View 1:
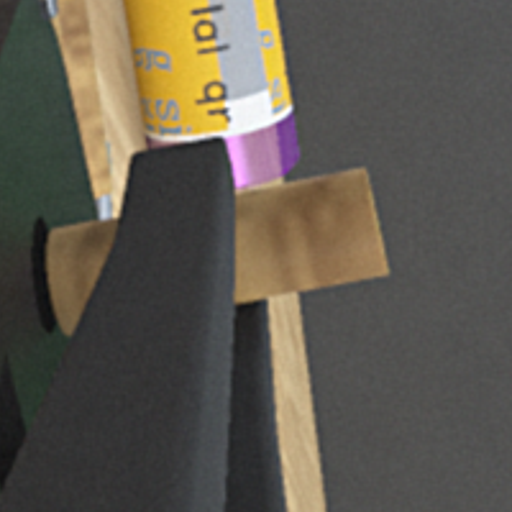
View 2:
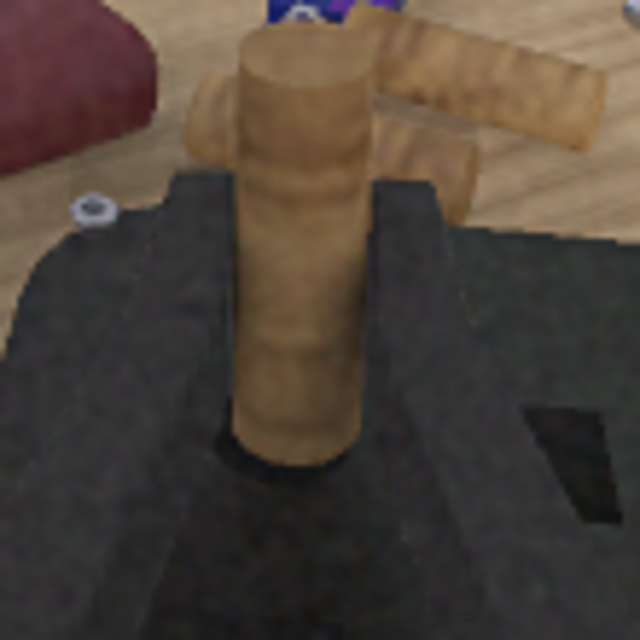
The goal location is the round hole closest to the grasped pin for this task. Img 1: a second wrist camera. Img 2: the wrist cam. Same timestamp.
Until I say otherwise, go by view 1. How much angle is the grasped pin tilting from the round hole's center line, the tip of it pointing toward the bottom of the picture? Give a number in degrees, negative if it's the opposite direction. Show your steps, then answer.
Tip at (61, 281)
30 mm back along its center line: (318, 231)
If it were straight, that would be at (321, 246)
The difference has a component of 14.9 px toward the top of the picture
At about 9.38 px/mm, that's 14.9 / 9.38 = 1.6 mm
Its tail end leans asin(1.6 / 30) = 3° that way, so its tip points toward the bottom of the picture
Final answer: +3
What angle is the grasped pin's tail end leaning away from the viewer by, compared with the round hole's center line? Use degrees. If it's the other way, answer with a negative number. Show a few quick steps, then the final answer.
If it were straight, the grasped pin would be seen about 78° from end-on
It's seen about 76° from end-on
Its tail end leans 78 - 76 = 2° toward the viewer, so its tip points away from the viewer
Final answer: -2
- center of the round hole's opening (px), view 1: (45, 274)
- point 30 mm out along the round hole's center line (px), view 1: (305, 238)
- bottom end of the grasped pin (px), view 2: (295, 418)
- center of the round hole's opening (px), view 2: (279, 434)
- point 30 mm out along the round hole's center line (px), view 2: (308, 140)
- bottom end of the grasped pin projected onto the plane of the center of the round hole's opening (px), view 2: (294, 434)
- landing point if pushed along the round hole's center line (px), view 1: (47, 283)
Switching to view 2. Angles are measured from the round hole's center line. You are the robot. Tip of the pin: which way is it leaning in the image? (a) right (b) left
a
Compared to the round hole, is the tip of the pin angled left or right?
Right.
